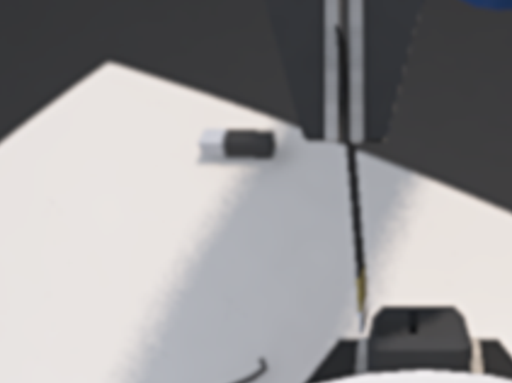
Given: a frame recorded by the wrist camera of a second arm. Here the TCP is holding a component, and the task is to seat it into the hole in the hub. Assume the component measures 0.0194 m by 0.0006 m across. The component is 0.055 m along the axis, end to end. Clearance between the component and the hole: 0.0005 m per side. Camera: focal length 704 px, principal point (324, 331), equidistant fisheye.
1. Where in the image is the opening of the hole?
(412, 320)
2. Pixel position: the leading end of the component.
(365, 321)
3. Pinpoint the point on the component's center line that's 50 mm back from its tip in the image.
(343, 60)
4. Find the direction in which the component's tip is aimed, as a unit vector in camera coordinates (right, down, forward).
[0.09, 0.97, 0.23]
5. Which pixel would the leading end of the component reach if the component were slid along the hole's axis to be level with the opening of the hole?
(365, 326)
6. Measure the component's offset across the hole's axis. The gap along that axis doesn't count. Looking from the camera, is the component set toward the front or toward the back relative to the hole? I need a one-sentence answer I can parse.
It is set toward the front.
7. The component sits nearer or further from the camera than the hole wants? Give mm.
Nearer, 4.5 mm.
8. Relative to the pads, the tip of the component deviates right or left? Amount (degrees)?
Right, 5°
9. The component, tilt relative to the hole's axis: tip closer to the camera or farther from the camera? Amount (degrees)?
Closer, 2°
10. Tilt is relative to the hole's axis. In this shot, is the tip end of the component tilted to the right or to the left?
It's tilted to the right.
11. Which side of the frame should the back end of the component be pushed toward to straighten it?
Right
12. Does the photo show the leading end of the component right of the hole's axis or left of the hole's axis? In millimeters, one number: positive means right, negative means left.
-9.4
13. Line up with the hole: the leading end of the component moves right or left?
Right
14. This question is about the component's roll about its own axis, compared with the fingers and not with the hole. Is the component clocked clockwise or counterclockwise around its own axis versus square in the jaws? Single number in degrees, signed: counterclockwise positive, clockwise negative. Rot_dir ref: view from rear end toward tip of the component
0
